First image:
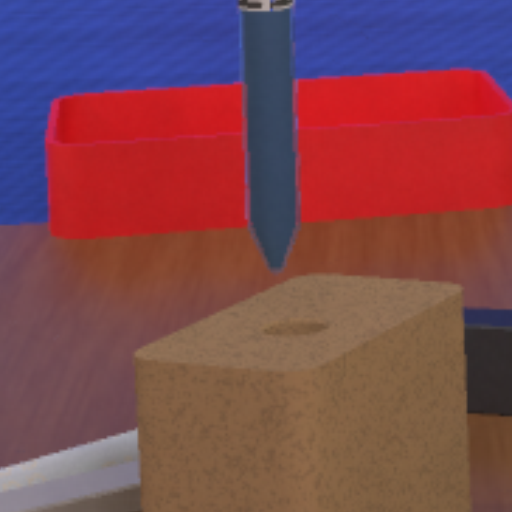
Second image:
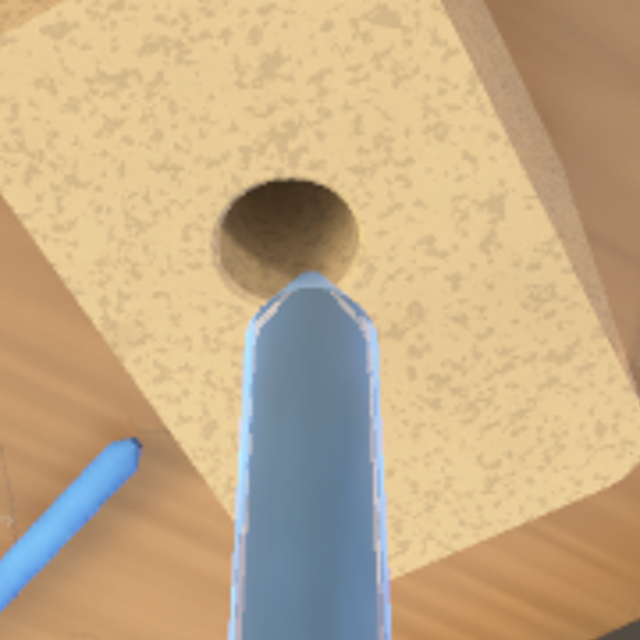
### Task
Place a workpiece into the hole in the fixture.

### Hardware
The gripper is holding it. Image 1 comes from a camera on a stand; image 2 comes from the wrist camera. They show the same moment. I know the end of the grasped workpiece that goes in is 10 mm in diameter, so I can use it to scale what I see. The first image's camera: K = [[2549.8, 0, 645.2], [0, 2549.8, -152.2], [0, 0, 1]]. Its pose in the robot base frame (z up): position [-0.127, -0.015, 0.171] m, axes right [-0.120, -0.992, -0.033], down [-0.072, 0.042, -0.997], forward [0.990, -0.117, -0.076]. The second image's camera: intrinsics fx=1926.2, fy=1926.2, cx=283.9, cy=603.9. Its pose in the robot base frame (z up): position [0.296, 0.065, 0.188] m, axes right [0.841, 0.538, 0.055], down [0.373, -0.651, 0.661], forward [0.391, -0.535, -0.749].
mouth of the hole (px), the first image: (295, 326)
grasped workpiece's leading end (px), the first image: (276, 271)
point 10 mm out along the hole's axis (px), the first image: (292, 274)
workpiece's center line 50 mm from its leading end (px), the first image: (265, 9)
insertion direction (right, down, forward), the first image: [0.03, 1.00, 0.08]
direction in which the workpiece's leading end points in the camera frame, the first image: [0.02, 0.99, 0.15]
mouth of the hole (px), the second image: (288, 245)
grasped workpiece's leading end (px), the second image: (311, 285)
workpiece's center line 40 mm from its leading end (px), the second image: (310, 608)
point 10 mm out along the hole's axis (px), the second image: (295, 310)
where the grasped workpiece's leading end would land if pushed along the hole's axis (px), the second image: (302, 215)
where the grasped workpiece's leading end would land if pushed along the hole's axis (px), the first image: (278, 328)

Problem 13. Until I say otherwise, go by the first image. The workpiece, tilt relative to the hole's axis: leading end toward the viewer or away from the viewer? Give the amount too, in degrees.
away, 4°

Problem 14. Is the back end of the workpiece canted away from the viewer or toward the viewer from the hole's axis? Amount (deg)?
toward, 4°

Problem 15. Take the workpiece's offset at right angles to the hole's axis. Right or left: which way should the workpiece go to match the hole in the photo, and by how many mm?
Right, 3.1 mm
